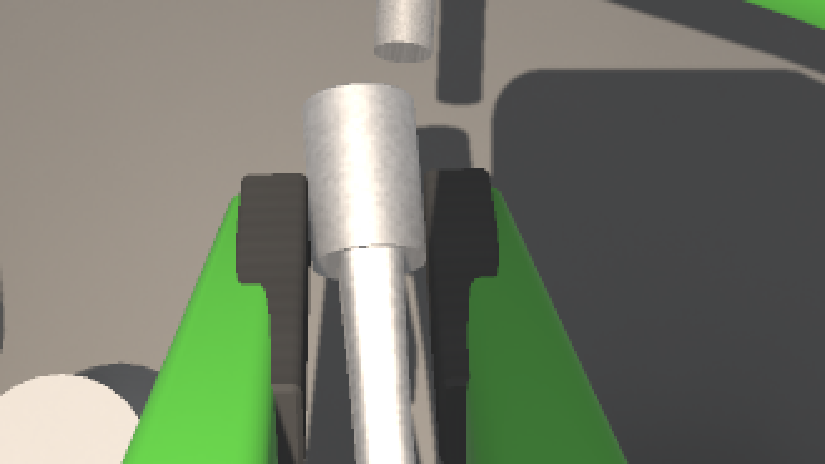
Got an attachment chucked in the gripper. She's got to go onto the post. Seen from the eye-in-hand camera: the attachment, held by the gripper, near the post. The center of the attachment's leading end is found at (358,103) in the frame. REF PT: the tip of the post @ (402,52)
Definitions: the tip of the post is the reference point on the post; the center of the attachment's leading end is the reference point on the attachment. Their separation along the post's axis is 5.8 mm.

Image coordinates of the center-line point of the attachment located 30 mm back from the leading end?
(380,400)
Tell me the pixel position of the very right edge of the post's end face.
(432,54)
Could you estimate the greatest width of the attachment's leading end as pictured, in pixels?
111 px
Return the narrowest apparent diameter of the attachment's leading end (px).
43 px
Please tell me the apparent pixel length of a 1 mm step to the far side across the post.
3.5
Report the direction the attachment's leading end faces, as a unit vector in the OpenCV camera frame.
[-0.09, -0.91, 0.39]
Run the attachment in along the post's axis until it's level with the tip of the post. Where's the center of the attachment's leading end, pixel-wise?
(362,49)
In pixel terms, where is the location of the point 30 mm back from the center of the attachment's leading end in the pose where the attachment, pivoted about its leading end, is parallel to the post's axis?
(335,404)
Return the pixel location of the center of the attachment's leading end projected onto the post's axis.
(398,106)
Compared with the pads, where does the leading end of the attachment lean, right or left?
left
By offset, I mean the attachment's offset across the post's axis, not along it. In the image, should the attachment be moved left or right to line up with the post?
Right
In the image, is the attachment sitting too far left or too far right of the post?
Left
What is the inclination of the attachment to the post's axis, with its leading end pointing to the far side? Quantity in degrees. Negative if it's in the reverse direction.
+4
